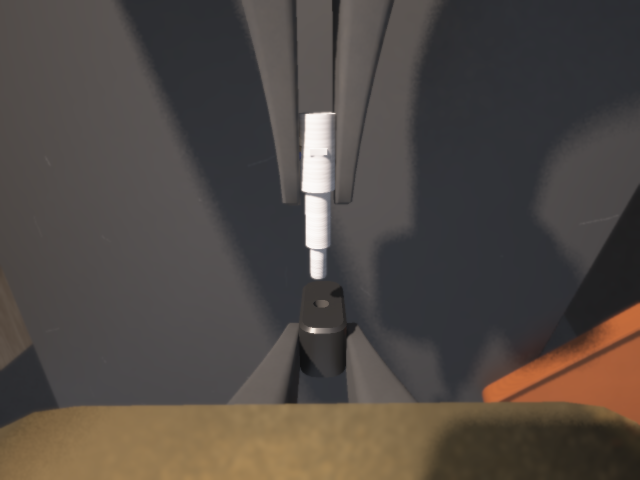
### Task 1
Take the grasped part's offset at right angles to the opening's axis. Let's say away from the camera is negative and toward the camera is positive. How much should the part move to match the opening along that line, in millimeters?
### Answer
-2 mm
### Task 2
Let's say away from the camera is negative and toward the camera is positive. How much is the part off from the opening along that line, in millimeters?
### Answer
+2 mm
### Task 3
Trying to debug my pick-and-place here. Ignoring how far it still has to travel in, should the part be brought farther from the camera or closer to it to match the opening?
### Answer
Farther
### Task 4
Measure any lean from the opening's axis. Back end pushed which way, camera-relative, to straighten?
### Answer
Away from the camera.
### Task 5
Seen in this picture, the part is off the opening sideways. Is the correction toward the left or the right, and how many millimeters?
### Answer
Toward the right, 1 mm
